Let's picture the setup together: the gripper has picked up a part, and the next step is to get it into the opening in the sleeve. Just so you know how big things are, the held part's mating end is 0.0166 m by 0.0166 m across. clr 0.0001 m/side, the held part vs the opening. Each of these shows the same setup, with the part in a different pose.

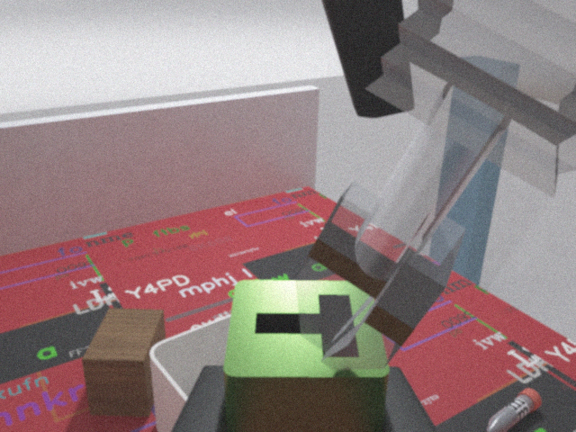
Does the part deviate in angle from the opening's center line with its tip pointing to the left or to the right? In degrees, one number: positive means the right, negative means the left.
-22

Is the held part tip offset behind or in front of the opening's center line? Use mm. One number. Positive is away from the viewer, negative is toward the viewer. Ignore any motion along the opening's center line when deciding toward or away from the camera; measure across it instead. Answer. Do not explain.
-8.9

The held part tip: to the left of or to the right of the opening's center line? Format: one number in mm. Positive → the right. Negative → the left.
2.9
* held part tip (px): (322,344)
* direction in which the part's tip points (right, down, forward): [-0.38, 0.76, 0.53]

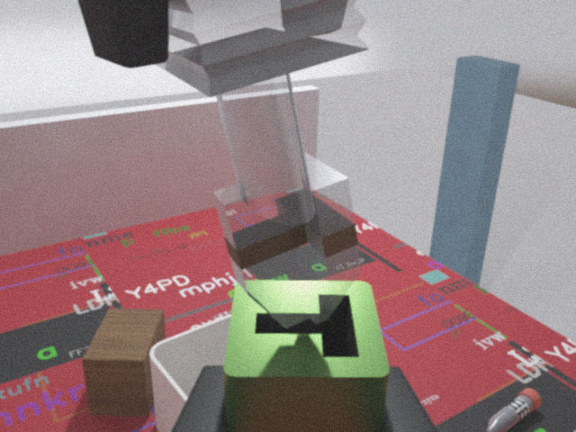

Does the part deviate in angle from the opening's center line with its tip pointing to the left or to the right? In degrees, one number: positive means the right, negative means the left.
11

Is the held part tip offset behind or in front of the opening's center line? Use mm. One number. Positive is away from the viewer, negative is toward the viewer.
-1.7

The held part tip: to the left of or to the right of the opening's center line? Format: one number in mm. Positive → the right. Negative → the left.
-0.7
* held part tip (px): (300,317)
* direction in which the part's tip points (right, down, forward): [0.18, 0.88, 0.45]

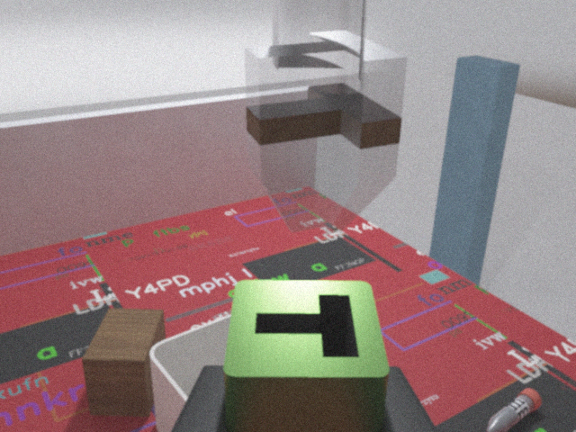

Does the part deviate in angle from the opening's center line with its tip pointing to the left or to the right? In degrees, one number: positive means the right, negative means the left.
1

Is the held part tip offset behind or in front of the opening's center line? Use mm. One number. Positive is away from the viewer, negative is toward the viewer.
-5.2

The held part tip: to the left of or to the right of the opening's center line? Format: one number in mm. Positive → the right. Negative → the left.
0.5
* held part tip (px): (310,225)
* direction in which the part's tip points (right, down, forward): [0.00, 0.88, 0.47]

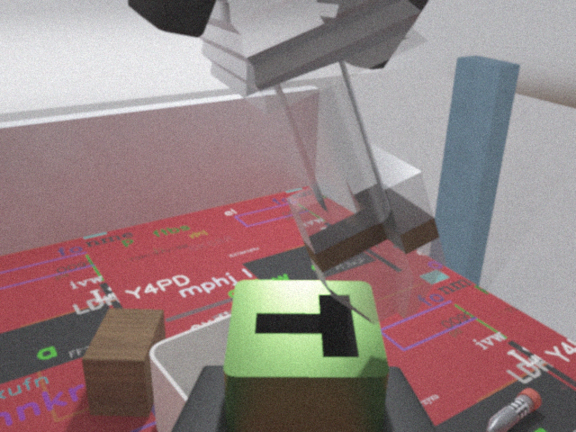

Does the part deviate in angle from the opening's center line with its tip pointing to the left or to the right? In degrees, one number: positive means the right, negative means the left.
20

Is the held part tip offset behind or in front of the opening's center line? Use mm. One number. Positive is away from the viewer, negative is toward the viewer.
-0.4

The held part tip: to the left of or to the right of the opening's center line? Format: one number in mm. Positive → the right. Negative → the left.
13.9
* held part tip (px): (388,312)
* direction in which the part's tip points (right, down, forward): [0.33, 0.83, 0.44]

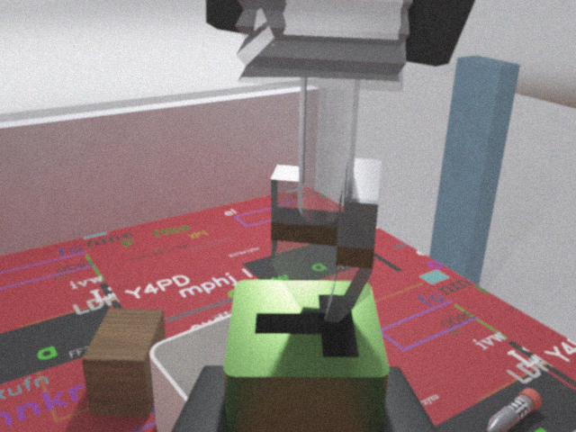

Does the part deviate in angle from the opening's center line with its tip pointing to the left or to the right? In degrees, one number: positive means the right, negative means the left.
0

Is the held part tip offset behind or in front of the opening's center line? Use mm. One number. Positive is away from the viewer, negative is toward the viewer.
3.9

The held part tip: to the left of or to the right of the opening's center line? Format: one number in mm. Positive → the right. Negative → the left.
2.7
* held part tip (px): (320,308)
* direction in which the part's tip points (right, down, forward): [-0.02, 0.89, 0.46]
